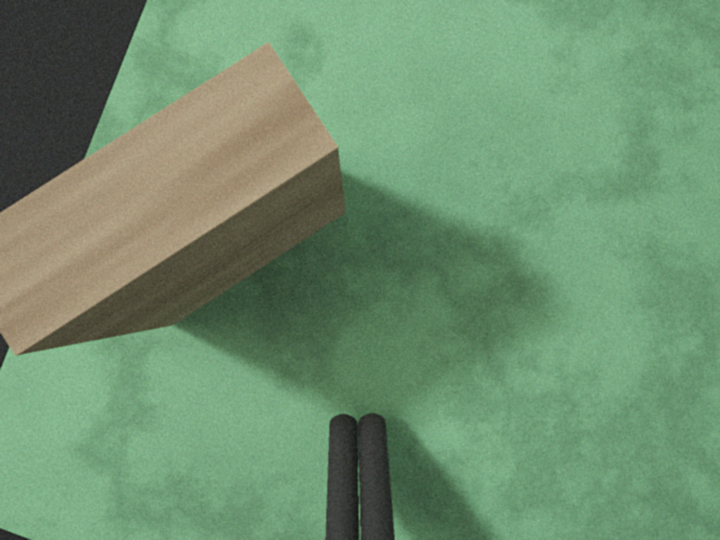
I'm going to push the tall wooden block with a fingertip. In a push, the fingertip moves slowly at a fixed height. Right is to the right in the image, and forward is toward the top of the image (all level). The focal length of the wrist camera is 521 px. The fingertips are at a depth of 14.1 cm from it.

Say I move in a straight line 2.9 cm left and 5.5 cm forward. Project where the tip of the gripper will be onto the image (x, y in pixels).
[251, 222]

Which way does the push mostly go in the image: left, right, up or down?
up

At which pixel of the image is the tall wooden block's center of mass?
[206, 224]

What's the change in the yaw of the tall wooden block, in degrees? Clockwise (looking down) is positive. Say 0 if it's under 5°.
-19
